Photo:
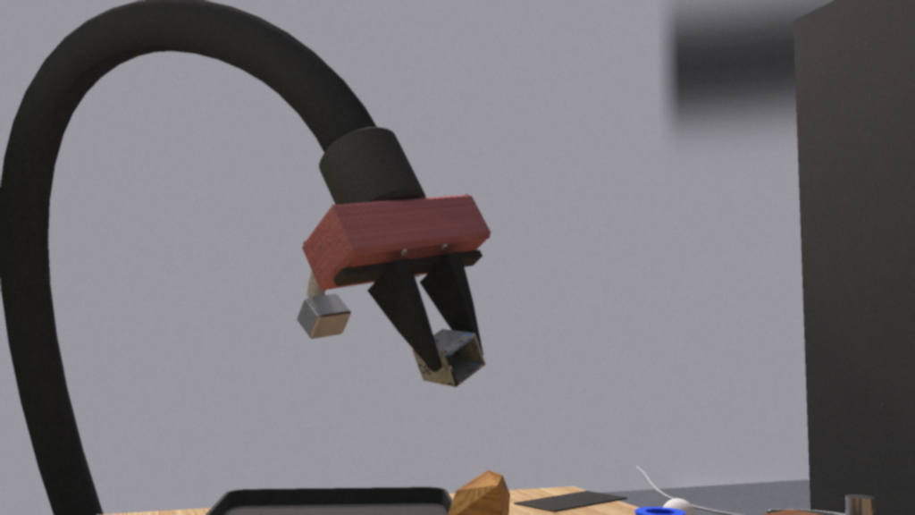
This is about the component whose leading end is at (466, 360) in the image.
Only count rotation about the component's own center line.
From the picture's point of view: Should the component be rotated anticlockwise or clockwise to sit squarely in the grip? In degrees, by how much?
20 degrees clockwise

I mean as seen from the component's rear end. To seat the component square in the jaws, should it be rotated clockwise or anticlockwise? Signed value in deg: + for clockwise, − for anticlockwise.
-20

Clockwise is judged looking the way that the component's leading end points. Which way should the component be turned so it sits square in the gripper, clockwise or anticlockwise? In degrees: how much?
20 degrees anticlockwise
